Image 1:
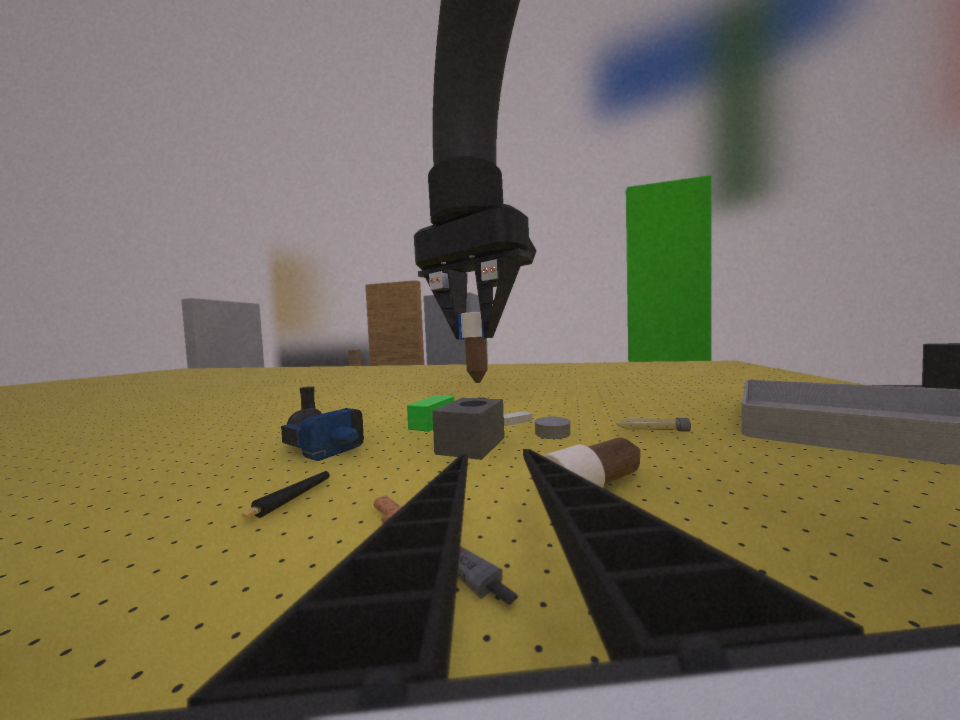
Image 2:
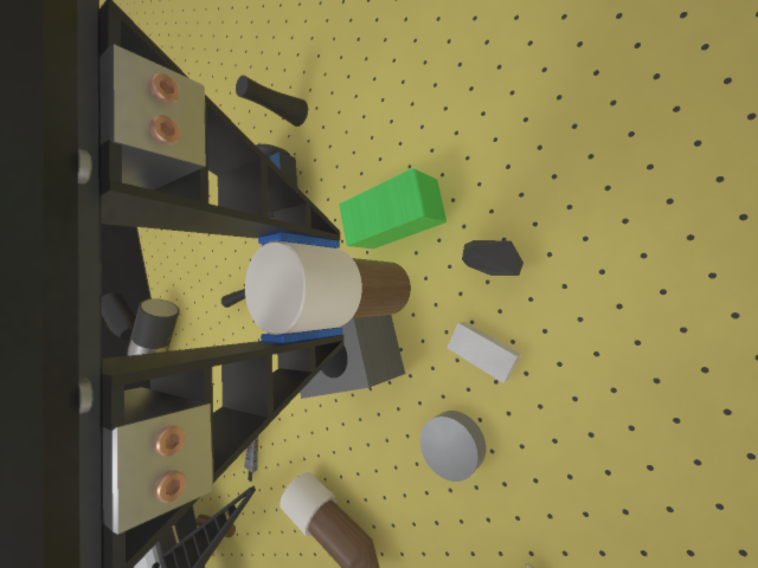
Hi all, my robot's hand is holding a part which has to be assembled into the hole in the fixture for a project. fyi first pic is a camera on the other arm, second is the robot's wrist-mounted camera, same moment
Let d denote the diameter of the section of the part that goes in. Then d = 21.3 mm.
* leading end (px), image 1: [477, 382]
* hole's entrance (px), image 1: [472, 403]
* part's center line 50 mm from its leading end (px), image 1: [475, 332]
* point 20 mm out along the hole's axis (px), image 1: [471, 379]
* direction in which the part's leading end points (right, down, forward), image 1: [0.05, 1.00, 0.04]
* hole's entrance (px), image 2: [331, 356]
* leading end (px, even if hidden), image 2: [405, 288]
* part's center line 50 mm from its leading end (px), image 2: [321, 287]
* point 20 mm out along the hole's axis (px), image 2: [302, 363]
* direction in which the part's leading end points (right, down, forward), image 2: [0.59, 0.01, 0.81]
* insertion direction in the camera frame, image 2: [0.59, -0.01, 0.81]
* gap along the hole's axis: 7.4 mm
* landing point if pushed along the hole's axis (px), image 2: [414, 288]
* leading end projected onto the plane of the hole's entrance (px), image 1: [478, 390]

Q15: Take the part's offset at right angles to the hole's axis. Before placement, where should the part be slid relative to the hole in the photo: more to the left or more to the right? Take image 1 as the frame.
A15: It should be slid more to the left.

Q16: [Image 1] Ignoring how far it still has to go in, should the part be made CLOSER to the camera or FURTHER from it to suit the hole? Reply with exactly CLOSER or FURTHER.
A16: CLOSER

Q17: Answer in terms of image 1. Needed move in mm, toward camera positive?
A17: 61.9 mm

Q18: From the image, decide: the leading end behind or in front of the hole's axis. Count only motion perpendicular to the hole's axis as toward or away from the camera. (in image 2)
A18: in front

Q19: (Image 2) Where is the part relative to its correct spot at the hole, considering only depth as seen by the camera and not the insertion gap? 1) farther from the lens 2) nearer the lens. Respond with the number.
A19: 2
